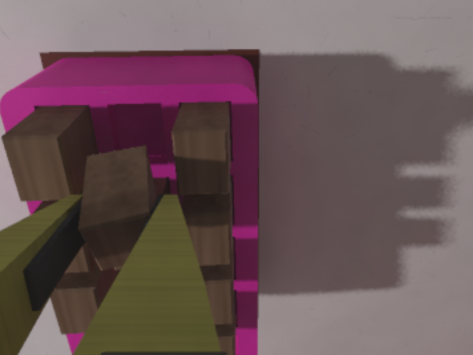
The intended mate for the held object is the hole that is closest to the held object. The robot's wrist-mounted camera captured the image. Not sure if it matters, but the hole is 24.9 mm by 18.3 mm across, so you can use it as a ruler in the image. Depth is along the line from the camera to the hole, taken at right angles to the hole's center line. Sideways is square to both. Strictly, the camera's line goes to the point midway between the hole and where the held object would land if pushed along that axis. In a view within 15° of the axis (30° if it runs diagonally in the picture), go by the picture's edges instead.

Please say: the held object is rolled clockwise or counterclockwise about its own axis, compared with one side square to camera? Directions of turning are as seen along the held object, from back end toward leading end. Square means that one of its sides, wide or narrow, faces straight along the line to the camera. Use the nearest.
counterclockwise
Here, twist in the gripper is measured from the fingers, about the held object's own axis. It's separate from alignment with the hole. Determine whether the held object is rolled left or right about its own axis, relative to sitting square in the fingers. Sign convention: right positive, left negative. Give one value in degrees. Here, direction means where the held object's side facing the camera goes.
4
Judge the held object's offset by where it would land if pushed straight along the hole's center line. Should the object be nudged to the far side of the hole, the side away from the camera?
No
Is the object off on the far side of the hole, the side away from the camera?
Yes
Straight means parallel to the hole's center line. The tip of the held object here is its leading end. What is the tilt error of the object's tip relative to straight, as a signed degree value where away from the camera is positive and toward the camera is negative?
-9°
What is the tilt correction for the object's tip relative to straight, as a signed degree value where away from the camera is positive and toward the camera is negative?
+9°
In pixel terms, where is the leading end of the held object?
(124, 172)
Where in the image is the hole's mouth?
(138, 135)
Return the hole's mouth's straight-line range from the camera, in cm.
12.6 cm
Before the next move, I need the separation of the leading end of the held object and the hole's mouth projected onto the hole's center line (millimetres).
13.8 mm
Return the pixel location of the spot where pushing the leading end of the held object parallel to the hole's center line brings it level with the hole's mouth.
(136, 148)
